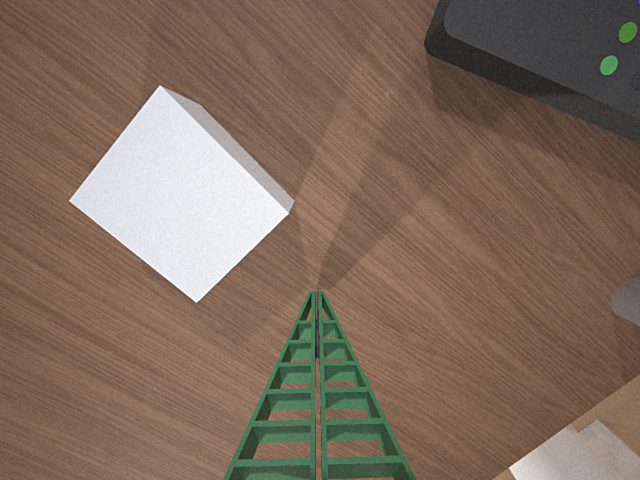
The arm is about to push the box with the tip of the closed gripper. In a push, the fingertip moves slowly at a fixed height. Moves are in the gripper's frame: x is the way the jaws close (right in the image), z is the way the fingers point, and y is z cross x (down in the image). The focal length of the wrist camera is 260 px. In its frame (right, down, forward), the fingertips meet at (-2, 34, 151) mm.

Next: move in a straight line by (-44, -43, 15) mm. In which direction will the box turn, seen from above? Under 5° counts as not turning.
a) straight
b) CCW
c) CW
a

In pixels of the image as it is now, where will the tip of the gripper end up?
(232, 221)
